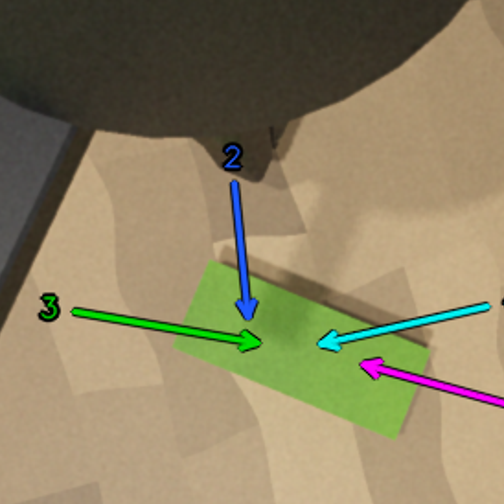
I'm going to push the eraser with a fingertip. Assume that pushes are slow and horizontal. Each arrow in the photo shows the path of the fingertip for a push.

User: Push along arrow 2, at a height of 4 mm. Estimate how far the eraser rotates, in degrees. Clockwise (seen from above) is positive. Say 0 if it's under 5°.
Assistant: -30

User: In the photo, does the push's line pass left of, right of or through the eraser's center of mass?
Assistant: Left of it

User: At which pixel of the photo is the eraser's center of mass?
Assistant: (301, 349)

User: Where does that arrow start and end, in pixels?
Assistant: From (234, 183) to (248, 316)
